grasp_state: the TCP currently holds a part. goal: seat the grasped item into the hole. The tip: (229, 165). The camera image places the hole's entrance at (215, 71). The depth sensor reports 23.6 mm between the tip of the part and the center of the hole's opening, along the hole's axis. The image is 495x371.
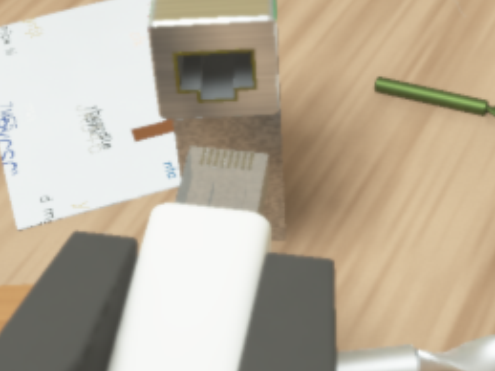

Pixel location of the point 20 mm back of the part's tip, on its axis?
(206, 268)
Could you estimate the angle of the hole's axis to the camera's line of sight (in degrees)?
37 deg
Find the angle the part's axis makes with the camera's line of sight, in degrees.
45 deg
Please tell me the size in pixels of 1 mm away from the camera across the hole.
4.8
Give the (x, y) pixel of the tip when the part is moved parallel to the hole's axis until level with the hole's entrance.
(231, 69)
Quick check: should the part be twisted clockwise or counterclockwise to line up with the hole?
counterclockwise
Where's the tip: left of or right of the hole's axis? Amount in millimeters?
Right, 2.6 mm
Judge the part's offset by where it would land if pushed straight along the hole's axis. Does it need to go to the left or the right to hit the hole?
left
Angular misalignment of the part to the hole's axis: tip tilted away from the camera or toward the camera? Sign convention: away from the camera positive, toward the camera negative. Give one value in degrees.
-3
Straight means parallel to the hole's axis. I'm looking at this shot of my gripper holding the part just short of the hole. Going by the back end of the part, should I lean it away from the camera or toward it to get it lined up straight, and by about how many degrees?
Toward the camera, 3°
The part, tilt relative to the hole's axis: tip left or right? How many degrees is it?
Right, 9 deg
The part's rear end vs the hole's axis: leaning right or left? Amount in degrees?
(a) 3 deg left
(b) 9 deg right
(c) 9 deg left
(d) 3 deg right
c
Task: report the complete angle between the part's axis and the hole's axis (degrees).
9 deg
